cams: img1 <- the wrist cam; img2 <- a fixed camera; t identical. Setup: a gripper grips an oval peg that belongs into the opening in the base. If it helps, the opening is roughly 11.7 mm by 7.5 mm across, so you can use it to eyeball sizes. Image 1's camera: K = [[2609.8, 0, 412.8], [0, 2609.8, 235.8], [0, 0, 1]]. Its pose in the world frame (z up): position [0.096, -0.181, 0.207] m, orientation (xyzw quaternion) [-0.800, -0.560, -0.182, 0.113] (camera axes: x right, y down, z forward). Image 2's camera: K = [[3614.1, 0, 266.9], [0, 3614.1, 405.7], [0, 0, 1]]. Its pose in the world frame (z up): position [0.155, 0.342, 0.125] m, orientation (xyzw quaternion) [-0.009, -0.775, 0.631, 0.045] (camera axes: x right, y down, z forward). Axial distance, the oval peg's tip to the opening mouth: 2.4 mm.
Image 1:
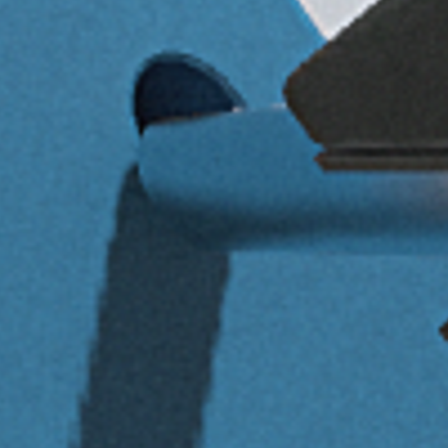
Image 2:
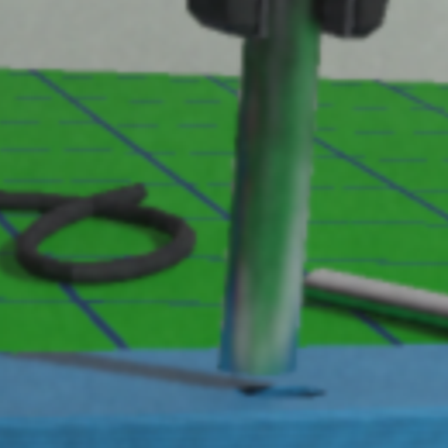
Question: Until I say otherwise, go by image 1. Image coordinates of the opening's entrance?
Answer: (196, 132)
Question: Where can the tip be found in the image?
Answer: (194, 185)
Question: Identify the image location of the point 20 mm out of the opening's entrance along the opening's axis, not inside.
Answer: (303, 128)
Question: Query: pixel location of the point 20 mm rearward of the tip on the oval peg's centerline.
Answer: (304, 180)
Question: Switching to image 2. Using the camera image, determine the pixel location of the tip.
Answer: (256, 369)
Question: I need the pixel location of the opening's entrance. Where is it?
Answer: (281, 391)
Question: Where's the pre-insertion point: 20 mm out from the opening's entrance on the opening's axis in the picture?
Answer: (290, 240)
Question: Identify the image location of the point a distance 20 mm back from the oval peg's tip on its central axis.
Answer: (268, 219)
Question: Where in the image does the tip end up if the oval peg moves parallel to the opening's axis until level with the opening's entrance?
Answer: (255, 387)
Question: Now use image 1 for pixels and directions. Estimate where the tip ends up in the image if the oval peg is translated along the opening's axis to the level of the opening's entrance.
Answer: (183, 185)
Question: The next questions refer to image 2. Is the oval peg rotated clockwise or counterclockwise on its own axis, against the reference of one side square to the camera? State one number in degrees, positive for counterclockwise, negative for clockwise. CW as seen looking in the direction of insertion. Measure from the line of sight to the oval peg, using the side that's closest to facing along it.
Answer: 23
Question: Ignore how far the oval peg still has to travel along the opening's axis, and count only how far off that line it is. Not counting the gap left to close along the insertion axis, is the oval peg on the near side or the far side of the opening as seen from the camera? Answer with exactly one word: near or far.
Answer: far
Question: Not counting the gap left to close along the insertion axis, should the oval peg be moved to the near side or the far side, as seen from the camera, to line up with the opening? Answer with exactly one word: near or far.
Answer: near
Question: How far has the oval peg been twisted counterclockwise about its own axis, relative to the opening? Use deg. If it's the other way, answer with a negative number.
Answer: 0
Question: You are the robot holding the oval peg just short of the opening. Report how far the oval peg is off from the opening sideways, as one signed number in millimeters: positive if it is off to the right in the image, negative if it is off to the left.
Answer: -3 mm
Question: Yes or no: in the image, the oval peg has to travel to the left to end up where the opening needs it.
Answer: No
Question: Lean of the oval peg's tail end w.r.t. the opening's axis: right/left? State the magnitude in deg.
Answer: 1° right
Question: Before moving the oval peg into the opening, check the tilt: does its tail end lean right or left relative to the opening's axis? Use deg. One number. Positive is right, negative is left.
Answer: 1
